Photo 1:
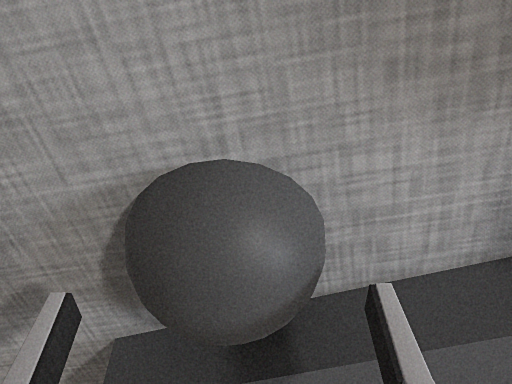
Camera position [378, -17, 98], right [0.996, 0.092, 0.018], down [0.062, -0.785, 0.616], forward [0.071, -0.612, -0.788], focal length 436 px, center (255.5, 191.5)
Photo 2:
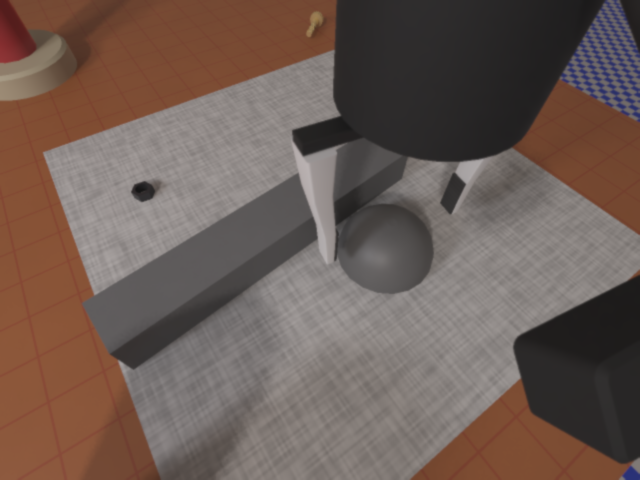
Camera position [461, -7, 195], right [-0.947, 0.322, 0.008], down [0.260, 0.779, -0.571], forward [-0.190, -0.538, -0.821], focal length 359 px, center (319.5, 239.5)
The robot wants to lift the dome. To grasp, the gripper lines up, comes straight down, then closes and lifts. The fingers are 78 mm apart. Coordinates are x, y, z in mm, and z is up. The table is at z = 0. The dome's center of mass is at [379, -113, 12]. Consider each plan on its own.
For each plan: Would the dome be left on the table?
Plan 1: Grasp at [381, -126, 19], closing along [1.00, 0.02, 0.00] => Yes
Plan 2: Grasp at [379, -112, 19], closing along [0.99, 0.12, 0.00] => Yes
